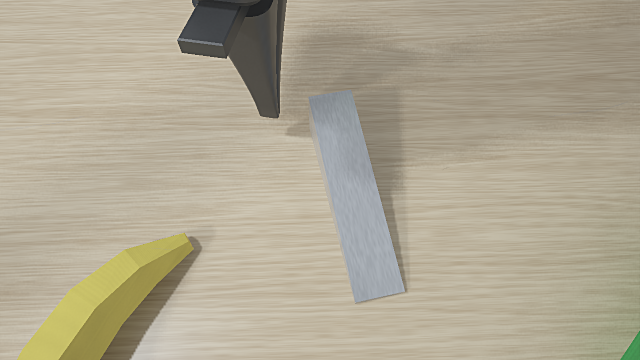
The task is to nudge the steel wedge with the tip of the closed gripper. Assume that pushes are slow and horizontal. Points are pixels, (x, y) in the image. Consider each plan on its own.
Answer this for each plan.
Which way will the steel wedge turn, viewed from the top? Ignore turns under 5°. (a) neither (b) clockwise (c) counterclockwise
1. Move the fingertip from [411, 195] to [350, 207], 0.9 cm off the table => b
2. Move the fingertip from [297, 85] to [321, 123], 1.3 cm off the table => a
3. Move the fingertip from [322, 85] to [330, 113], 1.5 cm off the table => a
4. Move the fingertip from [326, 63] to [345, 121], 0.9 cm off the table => a
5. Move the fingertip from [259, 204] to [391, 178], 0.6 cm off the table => c
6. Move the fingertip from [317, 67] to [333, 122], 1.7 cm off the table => a
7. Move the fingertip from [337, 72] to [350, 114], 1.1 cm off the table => a
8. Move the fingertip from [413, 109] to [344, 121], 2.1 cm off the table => c
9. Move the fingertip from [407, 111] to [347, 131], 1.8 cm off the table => c
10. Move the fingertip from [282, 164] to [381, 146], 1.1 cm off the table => b
